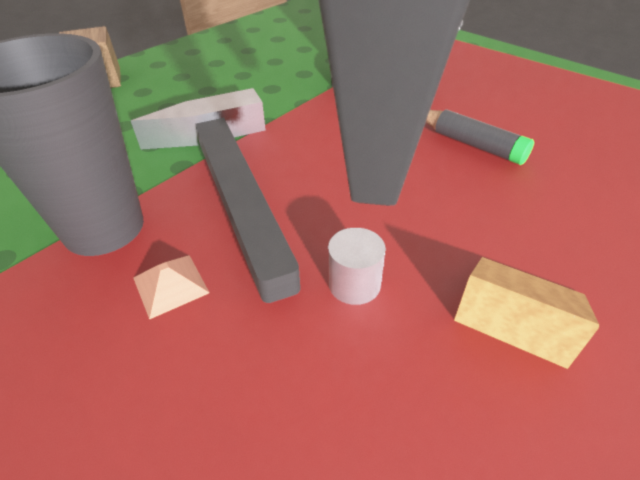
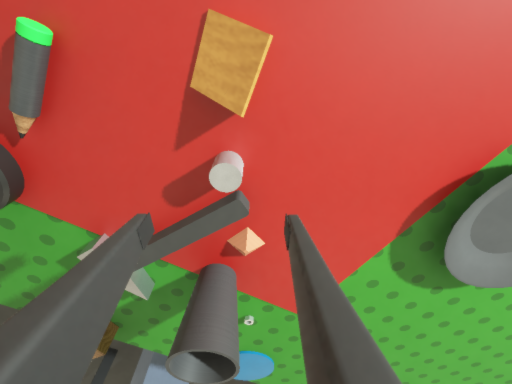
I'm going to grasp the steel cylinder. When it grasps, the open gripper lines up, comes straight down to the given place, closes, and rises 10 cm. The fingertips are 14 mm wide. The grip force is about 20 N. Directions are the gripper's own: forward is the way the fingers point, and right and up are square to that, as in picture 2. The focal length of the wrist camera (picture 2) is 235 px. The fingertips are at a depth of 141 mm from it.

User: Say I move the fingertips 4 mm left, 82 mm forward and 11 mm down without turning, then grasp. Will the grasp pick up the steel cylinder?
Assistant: Yes.

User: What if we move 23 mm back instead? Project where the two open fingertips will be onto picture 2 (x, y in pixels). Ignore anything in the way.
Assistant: (135, 250) and (289, 251)

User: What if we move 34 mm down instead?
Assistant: (162, 262) and (280, 262)

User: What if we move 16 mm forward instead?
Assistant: (161, 207) and (282, 208)

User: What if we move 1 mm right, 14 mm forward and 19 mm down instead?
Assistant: (168, 231) and (282, 232)

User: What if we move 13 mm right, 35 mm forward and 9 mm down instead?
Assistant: (190, 203) and (295, 204)

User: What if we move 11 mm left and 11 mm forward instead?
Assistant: (141, 210) and (265, 211)

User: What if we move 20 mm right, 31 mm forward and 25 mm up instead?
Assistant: (193, 163) and (313, 164)

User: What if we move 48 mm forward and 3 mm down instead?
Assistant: (176, 186) and (277, 187)
